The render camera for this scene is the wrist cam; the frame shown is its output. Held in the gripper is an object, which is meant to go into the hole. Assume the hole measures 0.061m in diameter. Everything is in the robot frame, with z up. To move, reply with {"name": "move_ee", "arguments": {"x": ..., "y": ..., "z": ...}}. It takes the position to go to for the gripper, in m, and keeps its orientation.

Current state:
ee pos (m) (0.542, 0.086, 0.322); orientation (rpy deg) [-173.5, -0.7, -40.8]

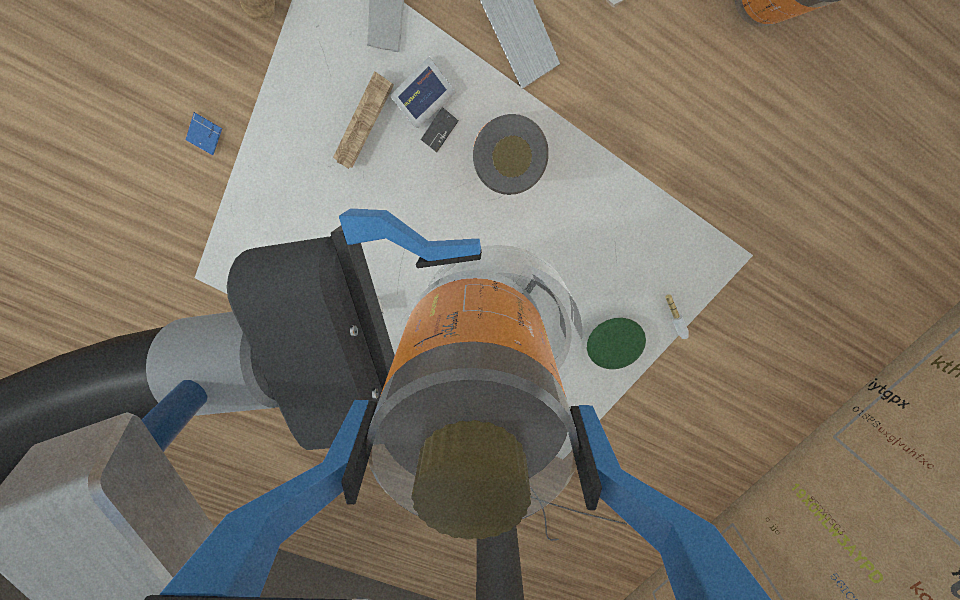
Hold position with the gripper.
{"name": "move_ee", "arguments": {"x": 0.542, "y": 0.086, "z": 0.322}}
